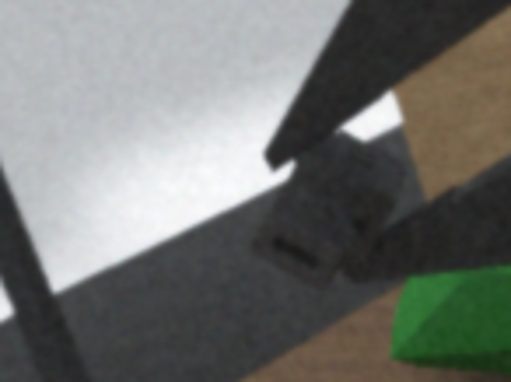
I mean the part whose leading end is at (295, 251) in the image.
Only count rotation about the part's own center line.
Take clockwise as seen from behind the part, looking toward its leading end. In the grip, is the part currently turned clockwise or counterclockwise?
clockwise
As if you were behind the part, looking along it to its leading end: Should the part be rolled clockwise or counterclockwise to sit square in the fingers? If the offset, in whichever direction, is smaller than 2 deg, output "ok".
counterclockwise
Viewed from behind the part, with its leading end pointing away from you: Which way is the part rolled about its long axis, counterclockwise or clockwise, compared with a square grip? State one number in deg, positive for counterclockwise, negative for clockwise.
-28
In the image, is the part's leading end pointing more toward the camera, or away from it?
toward
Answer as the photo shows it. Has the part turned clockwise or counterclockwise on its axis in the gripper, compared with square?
counterclockwise
